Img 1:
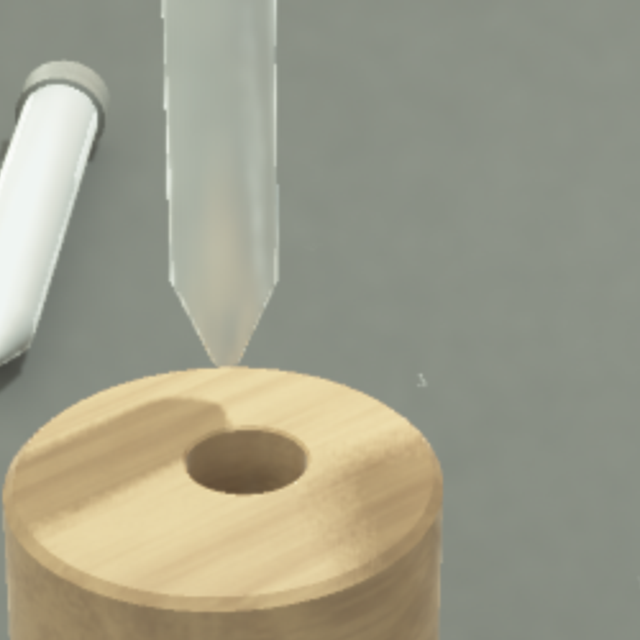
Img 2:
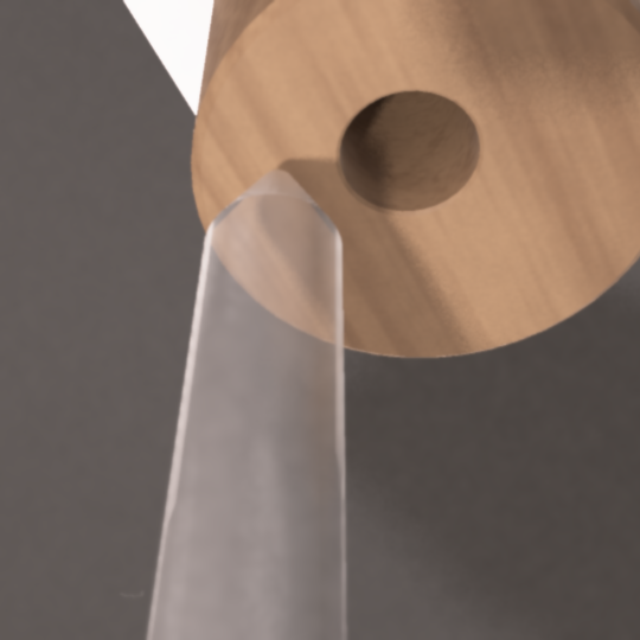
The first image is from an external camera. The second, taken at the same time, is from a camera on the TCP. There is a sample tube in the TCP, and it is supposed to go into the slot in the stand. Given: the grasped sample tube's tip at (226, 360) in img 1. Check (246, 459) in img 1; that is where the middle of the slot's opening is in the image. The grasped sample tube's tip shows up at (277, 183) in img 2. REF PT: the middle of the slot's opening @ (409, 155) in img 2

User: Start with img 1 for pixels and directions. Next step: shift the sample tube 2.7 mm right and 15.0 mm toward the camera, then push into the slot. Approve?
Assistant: Yes. It's already straight, so go ahead.
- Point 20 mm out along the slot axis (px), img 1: (245, 330)
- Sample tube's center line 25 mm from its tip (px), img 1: (222, 199)
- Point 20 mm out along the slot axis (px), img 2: (422, 256)
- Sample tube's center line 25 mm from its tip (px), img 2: (268, 325)
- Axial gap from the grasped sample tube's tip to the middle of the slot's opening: 6.5 mm
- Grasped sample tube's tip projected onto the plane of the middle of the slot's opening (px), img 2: (278, 153)
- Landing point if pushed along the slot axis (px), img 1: (226, 400)
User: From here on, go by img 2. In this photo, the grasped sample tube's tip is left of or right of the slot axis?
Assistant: Left
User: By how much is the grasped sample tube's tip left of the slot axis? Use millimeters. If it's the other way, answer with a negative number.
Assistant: 15.2
